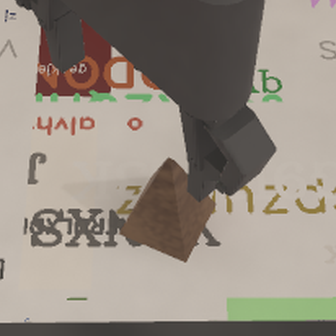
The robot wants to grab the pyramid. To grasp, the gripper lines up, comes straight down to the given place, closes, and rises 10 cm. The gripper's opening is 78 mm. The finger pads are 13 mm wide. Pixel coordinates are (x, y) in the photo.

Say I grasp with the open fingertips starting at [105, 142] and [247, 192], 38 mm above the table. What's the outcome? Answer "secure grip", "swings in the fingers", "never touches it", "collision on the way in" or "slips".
secure grip
